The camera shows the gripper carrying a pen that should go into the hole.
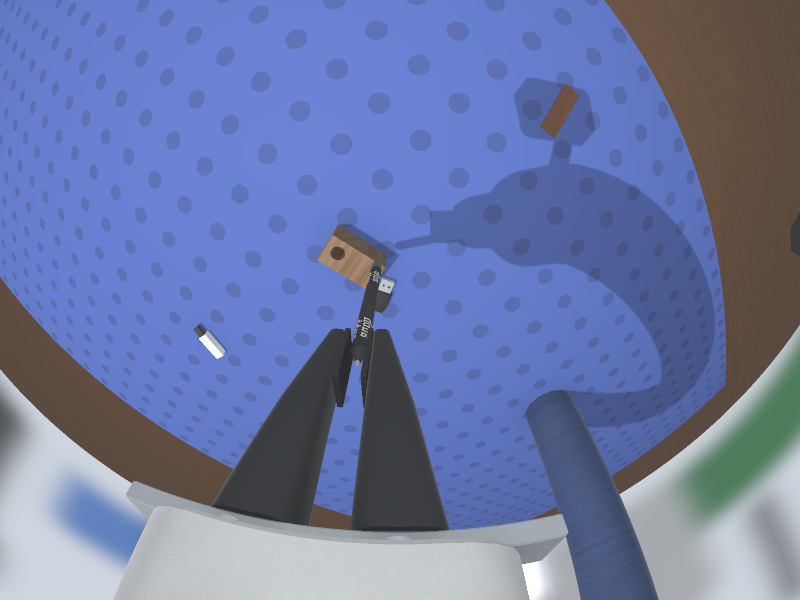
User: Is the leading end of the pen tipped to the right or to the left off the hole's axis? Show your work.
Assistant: Leading end at (377, 265)
50 mm back along its center line: (371, 291)
If it were straight, that would be at (374, 299)
The difference has a component of 4.9 px to the left
At about 1.64 px/mm, that's 4.9 / 1.64 = 3.0 mm
Its tail end leans asin(3.0 / 50) = 3° that way, so its leading end points to the right
Answer: right
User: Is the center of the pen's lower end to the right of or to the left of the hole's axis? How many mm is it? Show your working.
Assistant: Leading end at (377, 265), hole at (337, 253)
Gap along the axis ≈ 14.8 mm
Pushed straight in, it lands at (377, 257)
Its miss has a component of 39.8 px to the right
Scale that way ≈ 1.26 px/mm
Offset = 39.8 / 1.26 = 31.6 mm
Answer: 31.6 mm right
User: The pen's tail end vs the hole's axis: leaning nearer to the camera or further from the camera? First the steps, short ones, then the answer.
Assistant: If it were straight, the pen would be seen about 25° from end-on
It's seen about 19° from end-on
Its tail end leans 25 - 19 = 6° nearer to the camera, so its leading end points further from the camera
Answer: nearer
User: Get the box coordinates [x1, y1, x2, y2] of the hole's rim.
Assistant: [330, 246, 344, 260]
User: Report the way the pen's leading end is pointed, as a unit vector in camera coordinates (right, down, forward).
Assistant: [0.00, -0.42, 0.91]
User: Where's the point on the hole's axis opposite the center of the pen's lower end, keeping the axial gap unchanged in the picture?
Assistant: (335, 261)
